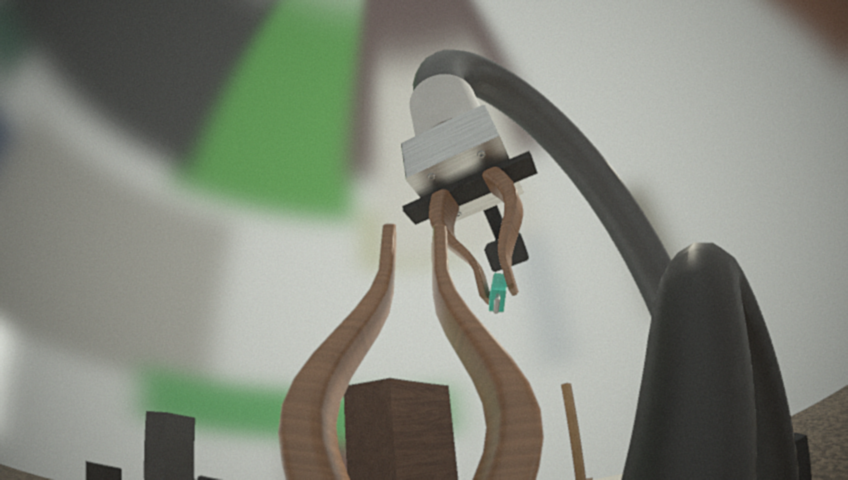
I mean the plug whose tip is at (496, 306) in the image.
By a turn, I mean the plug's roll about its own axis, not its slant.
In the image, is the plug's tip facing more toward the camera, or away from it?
Toward

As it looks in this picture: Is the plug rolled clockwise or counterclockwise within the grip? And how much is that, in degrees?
Clockwise, 27 deg

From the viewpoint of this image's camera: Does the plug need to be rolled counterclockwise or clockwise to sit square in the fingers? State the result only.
Counterclockwise

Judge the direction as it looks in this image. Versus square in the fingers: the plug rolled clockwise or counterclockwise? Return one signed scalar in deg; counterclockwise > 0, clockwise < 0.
-27
